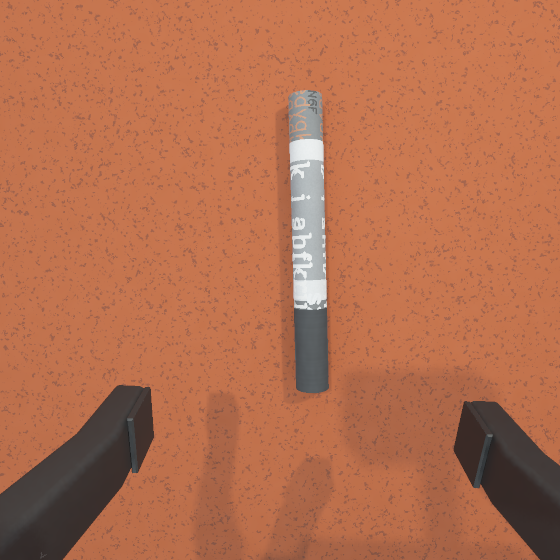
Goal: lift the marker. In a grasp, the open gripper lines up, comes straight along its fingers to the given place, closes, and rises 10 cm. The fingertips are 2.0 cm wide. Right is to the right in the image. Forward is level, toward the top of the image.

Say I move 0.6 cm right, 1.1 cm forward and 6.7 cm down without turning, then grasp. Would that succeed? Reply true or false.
true
